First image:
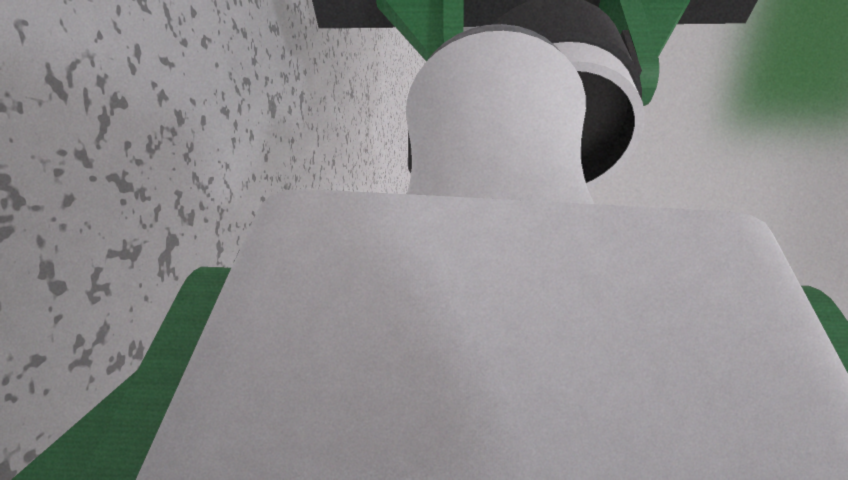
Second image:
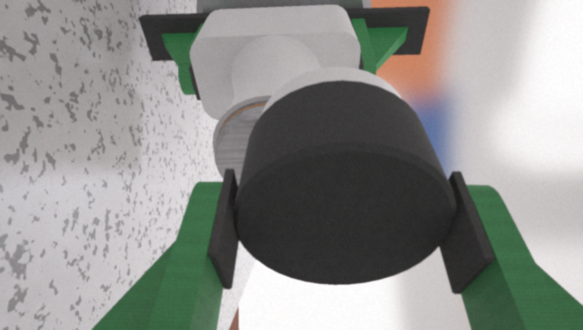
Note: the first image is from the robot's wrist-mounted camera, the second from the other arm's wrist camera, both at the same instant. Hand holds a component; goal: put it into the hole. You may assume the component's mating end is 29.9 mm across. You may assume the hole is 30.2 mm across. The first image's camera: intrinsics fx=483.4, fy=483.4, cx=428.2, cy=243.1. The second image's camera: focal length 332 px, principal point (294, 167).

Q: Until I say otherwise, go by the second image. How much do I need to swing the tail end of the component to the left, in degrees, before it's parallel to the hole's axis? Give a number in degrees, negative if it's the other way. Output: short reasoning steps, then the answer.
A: Tip at (272, 164)
50 mm back along its center line: (277, 75)
If it were straight, that would be at (282, 75)
The difference has a component of 5.3 px to the left
At about 2.71 px/mm, that's 5.3 / 2.71 = 2.0 mm
Its tail end leans asin(2.0 / 50) = 2° that way, so its tip points to the right
=> -2

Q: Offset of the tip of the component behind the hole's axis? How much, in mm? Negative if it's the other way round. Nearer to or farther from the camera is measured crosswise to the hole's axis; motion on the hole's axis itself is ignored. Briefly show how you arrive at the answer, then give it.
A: Tip at (272, 164), hole at (332, 137)
Gap along the axis ≈ 2.4 mm
Pushed straight in, it lands at (271, 170)
Its miss has a component of 35.0 px away from the viewer
Scale that way ≈ 3.22 px/mm
Offset = 35.0 / 3.22 = 10.9 mm
=> +10.9

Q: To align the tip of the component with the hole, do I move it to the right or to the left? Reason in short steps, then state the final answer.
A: Tip at (272, 164), hole at (332, 137)
Gap along the axis ≈ 2.4 mm
Pushed straight in, it lands at (271, 170)
Its miss has a component of 60.2 px to the left
Scale that way ≈ 4.17 px/mm
Offset = 60.2 / 4.17 = 14.4 mm
=> right
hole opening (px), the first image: (558, 137)
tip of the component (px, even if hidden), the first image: (493, 98)
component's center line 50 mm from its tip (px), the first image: (496, 319)
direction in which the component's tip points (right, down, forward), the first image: [0.08, -0.74, 0.66]
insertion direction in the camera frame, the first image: [0.04, -0.75, 0.67]
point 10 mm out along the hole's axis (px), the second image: (330, 113)
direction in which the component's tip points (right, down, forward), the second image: [0.01, 0.67, -0.75]
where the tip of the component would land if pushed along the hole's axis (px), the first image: (492, 92)

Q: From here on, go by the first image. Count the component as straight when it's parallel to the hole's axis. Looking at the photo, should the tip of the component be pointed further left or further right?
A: It should be pointed further left.

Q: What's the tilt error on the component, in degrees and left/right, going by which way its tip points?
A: 2° right
